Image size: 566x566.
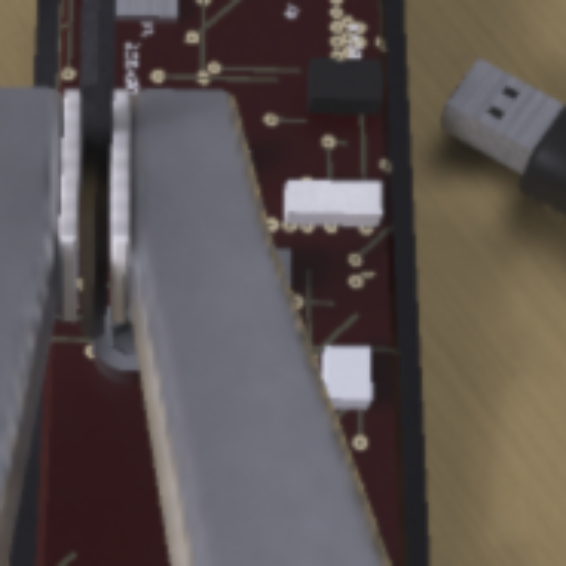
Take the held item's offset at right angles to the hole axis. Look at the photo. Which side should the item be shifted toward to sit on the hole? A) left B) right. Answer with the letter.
B

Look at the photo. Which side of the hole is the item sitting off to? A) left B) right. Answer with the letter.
A
